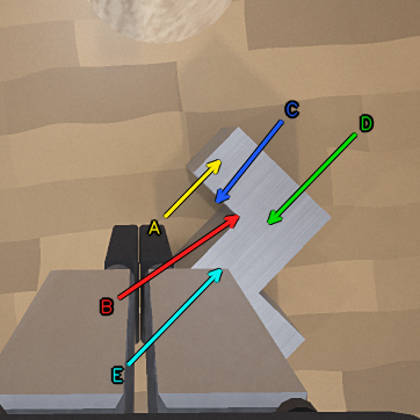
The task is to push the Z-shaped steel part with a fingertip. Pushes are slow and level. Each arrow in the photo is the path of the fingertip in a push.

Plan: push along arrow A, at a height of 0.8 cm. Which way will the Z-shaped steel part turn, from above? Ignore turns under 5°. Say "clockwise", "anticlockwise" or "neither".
clockwise
